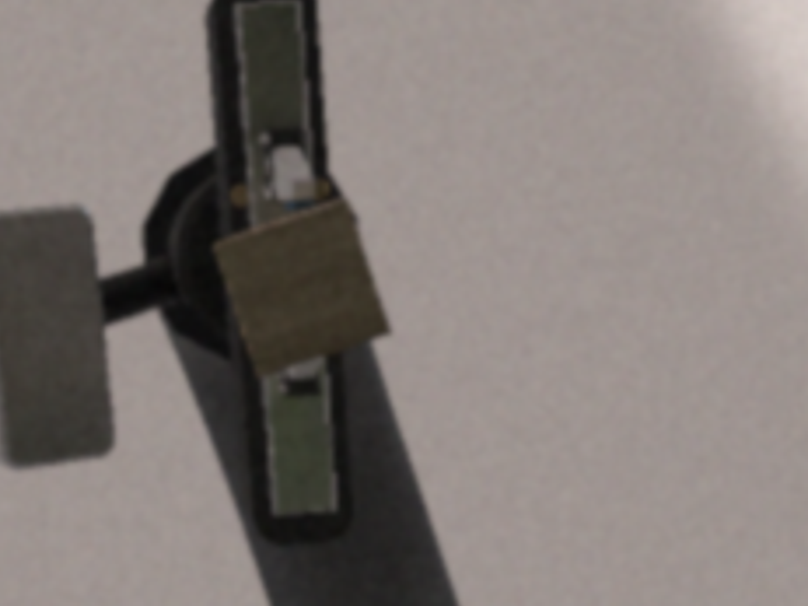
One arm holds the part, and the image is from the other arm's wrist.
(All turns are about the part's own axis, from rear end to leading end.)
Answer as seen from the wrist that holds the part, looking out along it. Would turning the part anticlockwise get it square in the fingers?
Yes
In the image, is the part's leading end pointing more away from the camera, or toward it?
Toward
